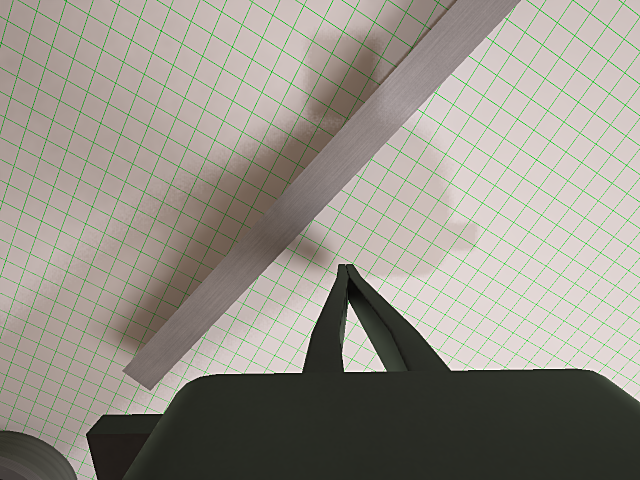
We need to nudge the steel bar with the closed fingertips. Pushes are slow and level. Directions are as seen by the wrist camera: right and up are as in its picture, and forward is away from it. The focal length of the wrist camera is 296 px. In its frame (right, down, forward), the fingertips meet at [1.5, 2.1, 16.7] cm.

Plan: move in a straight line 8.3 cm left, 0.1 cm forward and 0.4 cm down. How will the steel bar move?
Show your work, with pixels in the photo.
The push goes from [345, 276] to [200, 283].
In the photo, it goes mostly left.
The center of mass is at [294, 209].
The push's line passes below the center of mass.
Pushing left, below the center of mass, turns it clockwise.
Answer: It slides, and turns clockwise by about 10° (seen from above).
